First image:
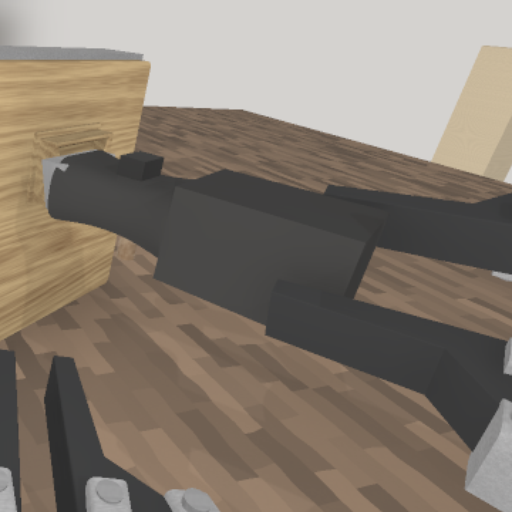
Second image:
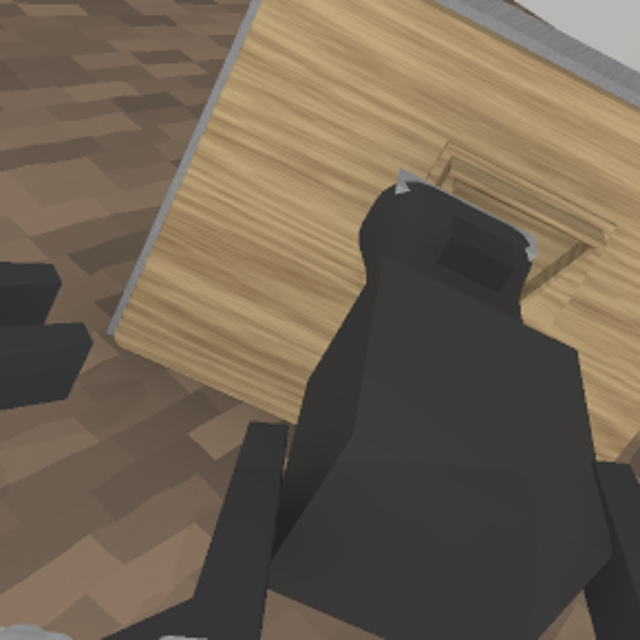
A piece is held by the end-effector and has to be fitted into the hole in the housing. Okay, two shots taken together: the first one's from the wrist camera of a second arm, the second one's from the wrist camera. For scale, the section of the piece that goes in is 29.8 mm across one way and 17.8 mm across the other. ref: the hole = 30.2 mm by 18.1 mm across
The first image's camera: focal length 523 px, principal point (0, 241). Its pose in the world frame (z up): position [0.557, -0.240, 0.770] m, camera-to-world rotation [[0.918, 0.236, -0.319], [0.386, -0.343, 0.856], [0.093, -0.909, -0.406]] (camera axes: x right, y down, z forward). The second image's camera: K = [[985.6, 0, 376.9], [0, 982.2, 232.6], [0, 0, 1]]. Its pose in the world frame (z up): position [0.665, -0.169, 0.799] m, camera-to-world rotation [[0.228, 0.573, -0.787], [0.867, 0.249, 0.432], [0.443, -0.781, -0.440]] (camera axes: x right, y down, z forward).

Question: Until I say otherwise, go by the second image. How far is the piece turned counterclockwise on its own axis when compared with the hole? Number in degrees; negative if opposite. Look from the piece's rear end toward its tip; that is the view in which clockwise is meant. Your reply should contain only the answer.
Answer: -1
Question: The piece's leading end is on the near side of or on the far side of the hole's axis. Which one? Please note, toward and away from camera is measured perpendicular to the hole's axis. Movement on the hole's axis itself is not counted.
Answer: Near side
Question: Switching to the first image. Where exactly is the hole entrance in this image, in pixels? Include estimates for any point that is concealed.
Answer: (82, 168)
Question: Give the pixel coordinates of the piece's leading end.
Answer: (64, 179)
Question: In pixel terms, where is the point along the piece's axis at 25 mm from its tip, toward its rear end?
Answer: (129, 200)
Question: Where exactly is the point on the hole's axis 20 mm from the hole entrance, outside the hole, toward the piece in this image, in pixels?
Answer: (132, 184)
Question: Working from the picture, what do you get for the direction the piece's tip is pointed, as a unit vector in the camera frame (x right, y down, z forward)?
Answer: [-0.73, -0.34, 0.59]
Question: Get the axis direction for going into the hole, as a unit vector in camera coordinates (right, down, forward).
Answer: [-0.73, -0.34, 0.59]
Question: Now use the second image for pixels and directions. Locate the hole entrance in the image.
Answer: (502, 251)
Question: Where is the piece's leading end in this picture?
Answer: (445, 235)
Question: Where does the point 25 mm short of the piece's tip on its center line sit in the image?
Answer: (442, 300)
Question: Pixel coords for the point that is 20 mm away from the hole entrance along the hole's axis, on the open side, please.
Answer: (505, 303)
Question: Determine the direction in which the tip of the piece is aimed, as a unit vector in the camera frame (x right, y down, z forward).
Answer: [0.08, -0.45, 0.89]
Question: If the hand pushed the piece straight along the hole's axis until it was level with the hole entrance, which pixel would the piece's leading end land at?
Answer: (445, 232)
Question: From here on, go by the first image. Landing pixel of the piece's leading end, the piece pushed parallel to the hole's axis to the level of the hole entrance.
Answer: (61, 178)
